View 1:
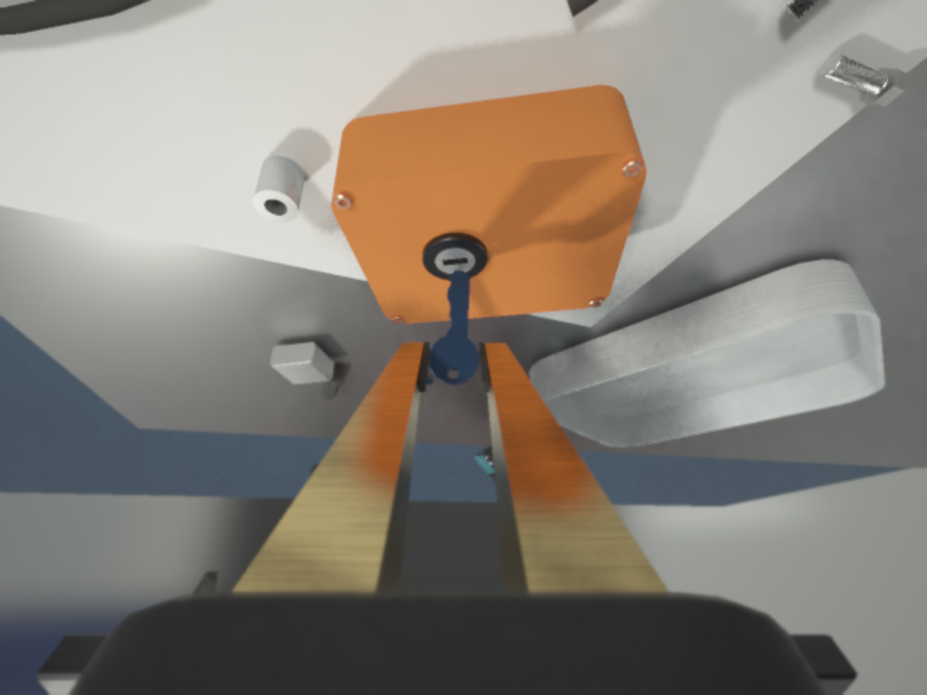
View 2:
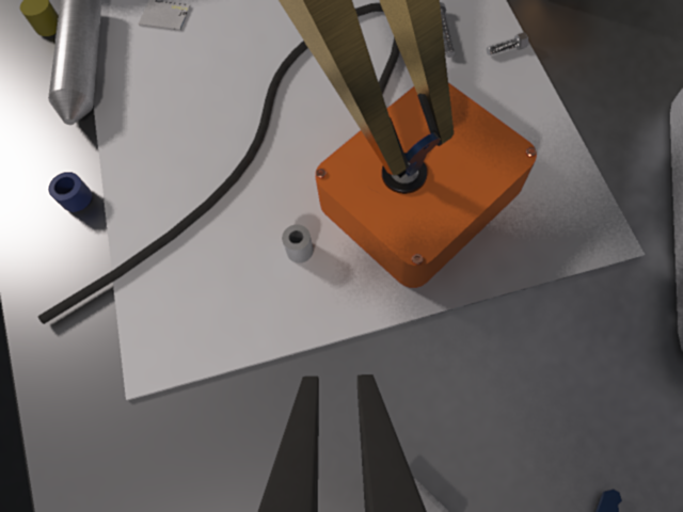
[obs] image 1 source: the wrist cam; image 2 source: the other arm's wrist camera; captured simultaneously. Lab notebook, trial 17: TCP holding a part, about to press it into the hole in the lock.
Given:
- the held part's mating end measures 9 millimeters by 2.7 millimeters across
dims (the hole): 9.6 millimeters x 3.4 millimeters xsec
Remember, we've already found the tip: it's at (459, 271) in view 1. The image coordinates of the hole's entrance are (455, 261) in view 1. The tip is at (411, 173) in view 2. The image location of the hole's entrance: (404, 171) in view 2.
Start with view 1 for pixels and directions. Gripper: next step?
Swing the part's back end 4° to the right and 13° toward the viewer, pivoting on its tip. Turn it 8° anticlockwise, as seen from its back end. Move the part 1.4 mm to the left and 3.9 mm toward the viewer. Then slide it straight in.
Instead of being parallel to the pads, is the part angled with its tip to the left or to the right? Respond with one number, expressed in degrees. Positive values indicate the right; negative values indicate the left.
3
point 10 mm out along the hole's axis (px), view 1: (455, 283)
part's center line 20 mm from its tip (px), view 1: (456, 320)
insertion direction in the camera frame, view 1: [-0.02, -0.89, 0.46]
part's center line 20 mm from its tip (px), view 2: (417, 159)
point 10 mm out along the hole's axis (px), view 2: (405, 160)
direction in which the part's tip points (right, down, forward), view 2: [-0.03, 0.19, 0.98]
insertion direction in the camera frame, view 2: [0.05, 0.41, 0.91]
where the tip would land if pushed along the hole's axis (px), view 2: (411, 174)
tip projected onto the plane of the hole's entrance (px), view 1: (458, 268)
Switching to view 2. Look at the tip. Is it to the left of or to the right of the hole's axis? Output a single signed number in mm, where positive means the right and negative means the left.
3.8
